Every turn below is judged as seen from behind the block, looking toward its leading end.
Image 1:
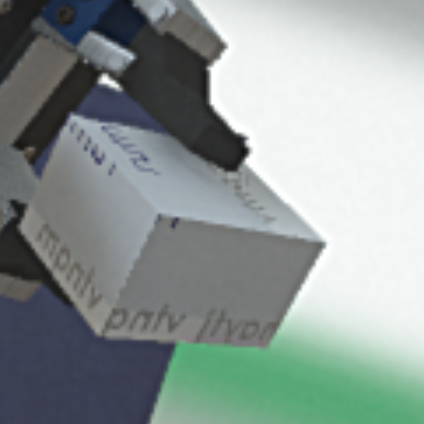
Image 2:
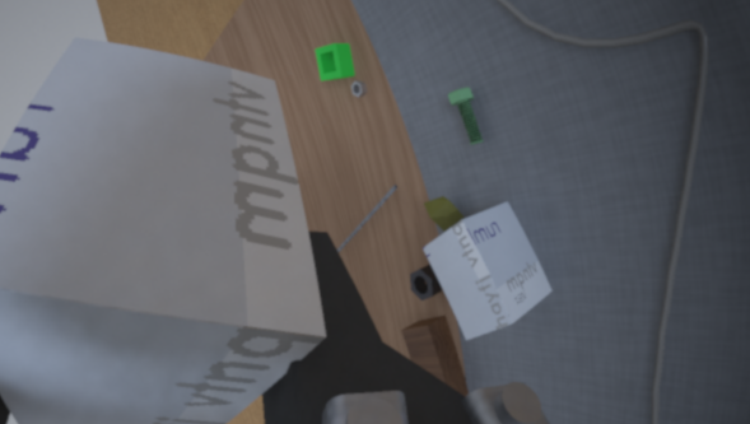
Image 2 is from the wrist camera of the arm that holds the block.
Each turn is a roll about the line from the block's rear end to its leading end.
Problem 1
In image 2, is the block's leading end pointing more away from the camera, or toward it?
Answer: away
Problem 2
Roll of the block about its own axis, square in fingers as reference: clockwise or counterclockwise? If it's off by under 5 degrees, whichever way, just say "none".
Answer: clockwise
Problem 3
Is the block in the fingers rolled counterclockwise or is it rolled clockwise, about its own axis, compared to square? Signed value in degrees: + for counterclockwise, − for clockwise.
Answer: -16
